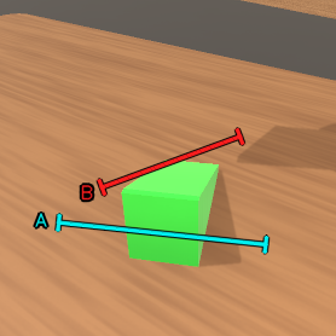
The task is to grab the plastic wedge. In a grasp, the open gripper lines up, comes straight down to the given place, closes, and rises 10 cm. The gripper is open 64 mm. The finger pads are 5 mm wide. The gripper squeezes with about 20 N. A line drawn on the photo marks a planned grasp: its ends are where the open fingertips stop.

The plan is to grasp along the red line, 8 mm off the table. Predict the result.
A finger catches its edge, and pushes it aside.
